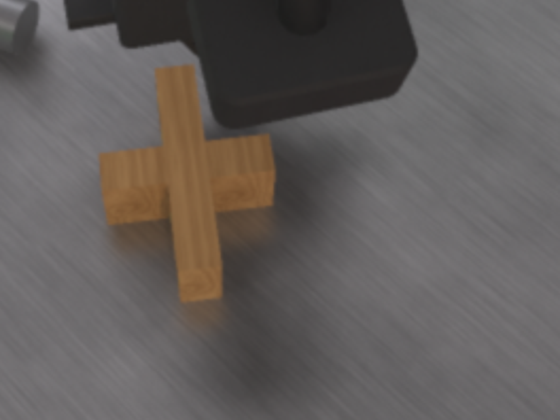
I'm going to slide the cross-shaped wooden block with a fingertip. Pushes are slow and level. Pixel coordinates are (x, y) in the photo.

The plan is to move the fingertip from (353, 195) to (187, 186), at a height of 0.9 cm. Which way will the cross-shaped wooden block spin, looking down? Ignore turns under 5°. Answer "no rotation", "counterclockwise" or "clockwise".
no rotation
